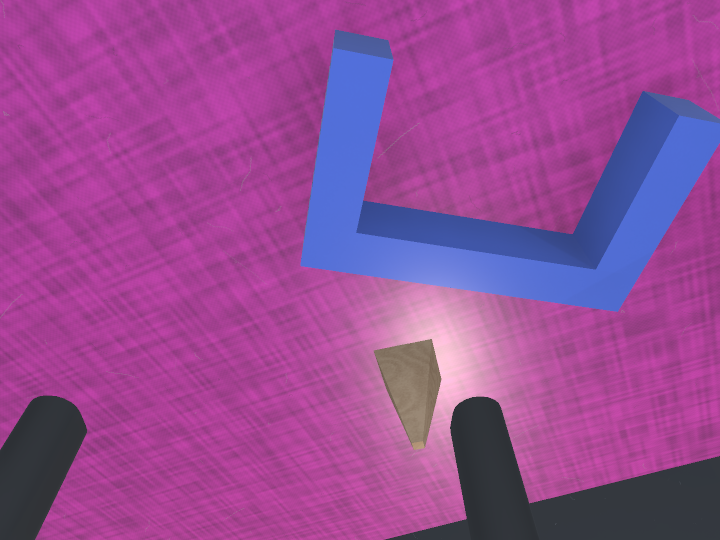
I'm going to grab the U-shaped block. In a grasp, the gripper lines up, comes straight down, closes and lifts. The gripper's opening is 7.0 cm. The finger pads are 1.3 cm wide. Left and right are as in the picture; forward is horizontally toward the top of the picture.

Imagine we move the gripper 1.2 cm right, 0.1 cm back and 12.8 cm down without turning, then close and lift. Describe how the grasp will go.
It's held firmly, and lifts cleanly.
